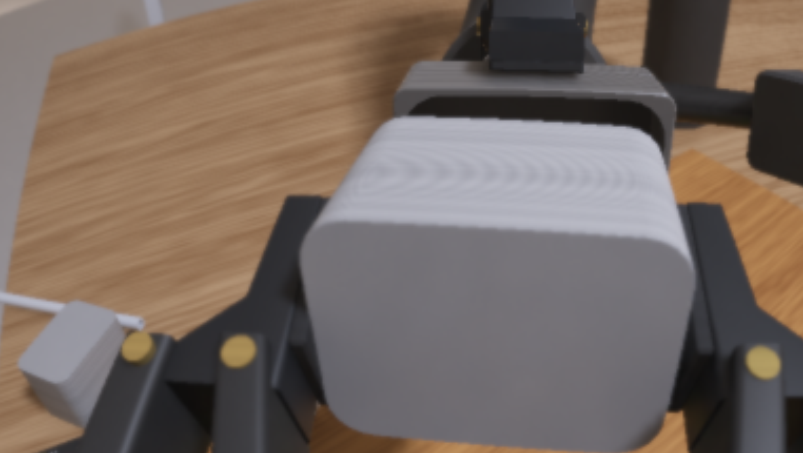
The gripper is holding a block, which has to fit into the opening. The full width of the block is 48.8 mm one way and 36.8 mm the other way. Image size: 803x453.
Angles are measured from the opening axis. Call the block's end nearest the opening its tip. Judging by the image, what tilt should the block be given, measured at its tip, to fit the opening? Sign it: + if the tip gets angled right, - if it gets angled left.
-5°

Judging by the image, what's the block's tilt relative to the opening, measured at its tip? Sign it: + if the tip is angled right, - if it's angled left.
5°

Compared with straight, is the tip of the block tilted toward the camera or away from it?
The tip is tilted 3° toward the camera.

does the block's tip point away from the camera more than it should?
no

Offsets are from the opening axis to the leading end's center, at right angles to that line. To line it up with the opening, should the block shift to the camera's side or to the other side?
the other side

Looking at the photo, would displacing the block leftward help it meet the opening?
No
